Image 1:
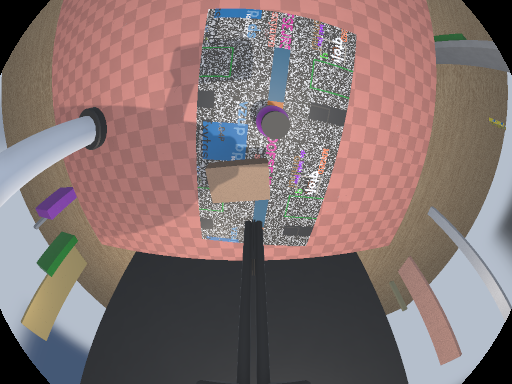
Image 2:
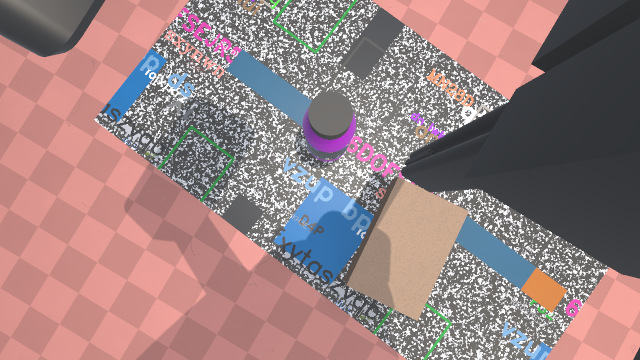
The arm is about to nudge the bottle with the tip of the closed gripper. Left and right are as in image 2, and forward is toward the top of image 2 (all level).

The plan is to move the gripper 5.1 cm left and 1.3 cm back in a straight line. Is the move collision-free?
Yes
